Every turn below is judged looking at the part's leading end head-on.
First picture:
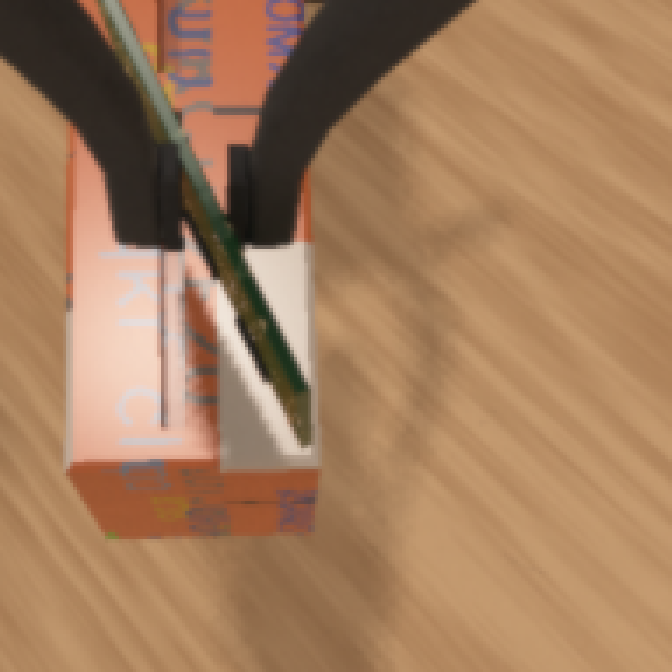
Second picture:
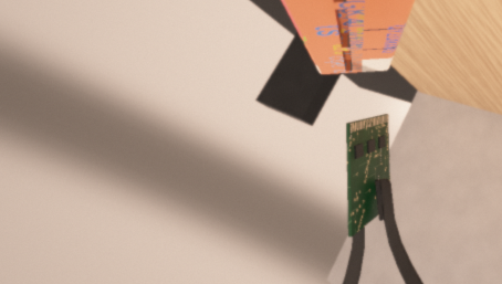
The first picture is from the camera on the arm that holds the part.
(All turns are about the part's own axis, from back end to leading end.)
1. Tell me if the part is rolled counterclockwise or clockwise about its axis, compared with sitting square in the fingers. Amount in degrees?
Clockwise, 25 degrees
